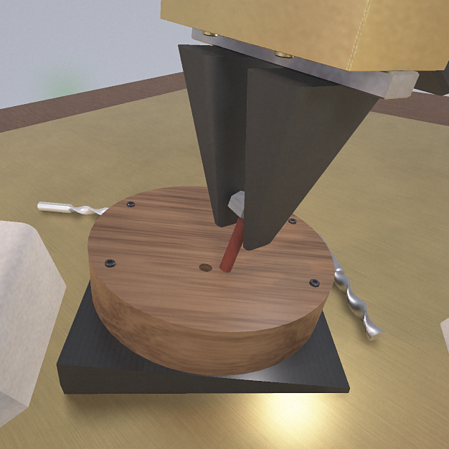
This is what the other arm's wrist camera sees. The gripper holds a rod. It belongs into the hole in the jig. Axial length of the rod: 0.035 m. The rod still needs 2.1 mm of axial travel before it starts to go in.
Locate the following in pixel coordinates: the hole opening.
(205, 267)

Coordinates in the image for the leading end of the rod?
(225, 268)

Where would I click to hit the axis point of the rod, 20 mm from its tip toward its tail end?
(240, 231)

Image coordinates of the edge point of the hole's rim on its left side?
(199, 266)

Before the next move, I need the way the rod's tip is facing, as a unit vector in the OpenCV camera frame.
[-0.28, 0.80, 0.52]

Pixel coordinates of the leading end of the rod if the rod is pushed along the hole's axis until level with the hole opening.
(224, 272)

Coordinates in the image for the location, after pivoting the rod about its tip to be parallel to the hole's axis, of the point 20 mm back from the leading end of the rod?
(232, 231)

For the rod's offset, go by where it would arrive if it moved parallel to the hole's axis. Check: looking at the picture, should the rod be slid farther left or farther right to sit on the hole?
Farther left

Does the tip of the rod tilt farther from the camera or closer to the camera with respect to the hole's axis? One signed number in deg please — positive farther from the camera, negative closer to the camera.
-5

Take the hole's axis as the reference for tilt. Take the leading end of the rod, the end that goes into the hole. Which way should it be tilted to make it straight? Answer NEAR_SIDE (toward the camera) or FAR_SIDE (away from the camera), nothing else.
FAR_SIDE
